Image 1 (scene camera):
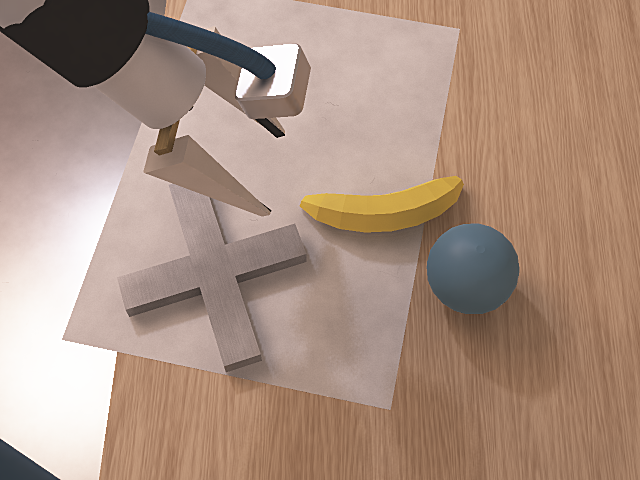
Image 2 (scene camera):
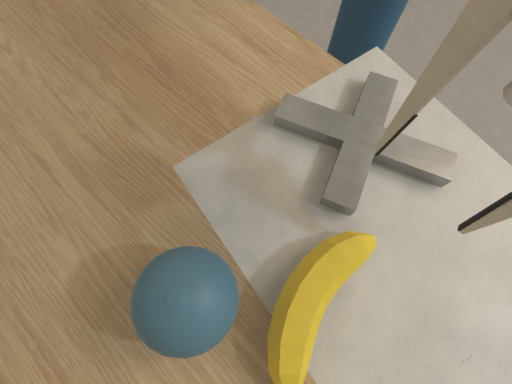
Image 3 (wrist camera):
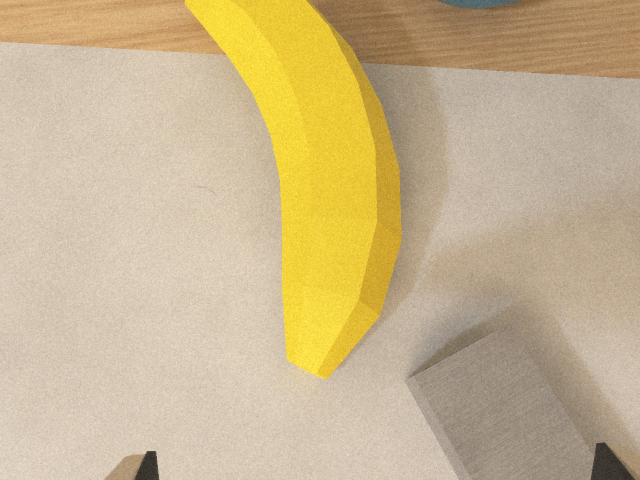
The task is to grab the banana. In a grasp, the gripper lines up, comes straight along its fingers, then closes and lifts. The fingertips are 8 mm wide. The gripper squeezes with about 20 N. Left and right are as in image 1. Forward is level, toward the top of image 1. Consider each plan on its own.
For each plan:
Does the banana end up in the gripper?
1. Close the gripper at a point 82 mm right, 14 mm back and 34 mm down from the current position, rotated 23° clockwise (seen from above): No
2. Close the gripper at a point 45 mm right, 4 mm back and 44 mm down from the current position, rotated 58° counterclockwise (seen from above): No
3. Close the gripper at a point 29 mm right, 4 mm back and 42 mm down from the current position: No
